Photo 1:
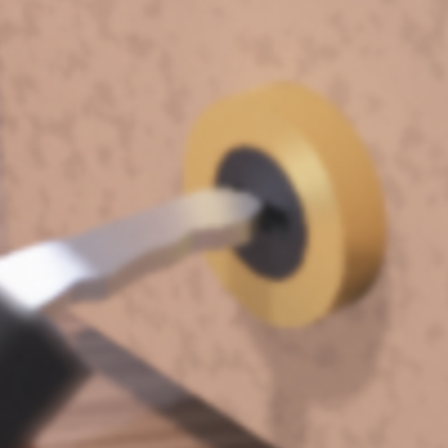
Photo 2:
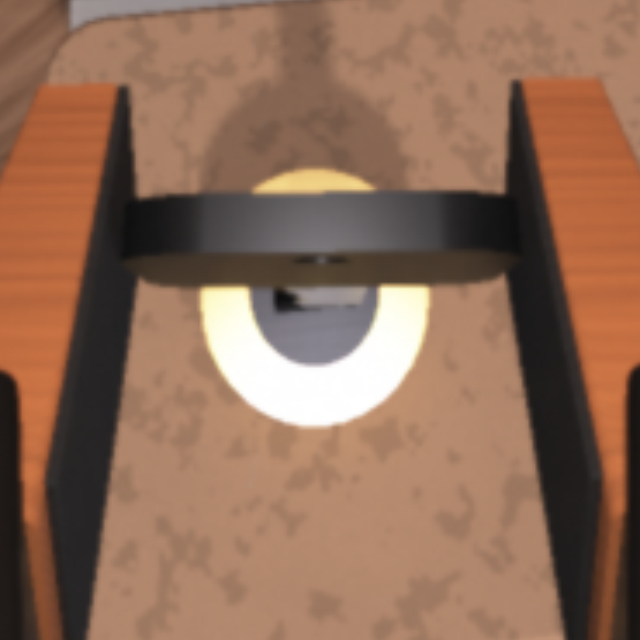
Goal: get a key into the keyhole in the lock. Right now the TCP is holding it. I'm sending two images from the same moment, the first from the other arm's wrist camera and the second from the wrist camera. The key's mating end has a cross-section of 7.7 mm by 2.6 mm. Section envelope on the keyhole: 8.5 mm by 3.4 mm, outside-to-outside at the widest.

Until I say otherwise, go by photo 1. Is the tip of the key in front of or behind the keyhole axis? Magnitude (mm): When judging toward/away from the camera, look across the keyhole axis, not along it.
behind, 1 mm
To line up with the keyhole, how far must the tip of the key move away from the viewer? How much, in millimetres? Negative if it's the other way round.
-1
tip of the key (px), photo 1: (253, 209)
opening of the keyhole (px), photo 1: (259, 213)
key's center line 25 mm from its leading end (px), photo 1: (41, 287)
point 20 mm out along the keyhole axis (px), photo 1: (93, 278)
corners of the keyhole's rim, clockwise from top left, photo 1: (230, 182), (290, 213), (289, 244), (230, 213)
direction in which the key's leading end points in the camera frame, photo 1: [0.84, -0.31, 0.44]
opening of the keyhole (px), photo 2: (314, 290)
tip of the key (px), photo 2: (322, 291)
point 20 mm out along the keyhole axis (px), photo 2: (313, 268)
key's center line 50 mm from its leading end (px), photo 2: (321, 233)
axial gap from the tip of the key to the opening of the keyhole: 0 mm
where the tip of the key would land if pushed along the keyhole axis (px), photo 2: (322, 292)
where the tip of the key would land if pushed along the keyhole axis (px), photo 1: (254, 209)
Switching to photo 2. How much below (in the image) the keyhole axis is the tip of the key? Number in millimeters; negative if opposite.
0
